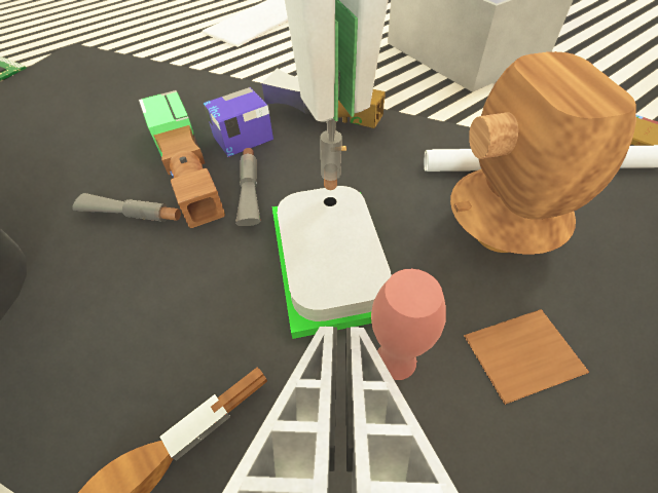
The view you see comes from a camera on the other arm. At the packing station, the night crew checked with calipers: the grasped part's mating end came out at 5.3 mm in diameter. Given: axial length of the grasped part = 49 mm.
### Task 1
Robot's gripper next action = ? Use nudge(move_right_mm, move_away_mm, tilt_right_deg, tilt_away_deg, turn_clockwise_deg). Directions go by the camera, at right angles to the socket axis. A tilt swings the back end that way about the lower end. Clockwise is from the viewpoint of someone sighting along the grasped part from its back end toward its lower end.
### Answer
nudge(-0.4, -1.3, -2, 1, 0)

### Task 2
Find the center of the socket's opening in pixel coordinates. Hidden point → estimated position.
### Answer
[330, 201]

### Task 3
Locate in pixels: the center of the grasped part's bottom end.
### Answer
[330, 185]

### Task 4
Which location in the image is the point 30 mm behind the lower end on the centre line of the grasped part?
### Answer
[331, 124]

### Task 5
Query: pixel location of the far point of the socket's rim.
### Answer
[330, 196]

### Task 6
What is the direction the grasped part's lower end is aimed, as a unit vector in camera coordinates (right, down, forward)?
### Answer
[0.00, 0.61, 0.79]

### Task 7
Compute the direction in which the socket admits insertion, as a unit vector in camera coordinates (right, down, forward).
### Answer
[0.03, 0.63, 0.78]

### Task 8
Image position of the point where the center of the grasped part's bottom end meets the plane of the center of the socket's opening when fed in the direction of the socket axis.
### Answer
[331, 199]
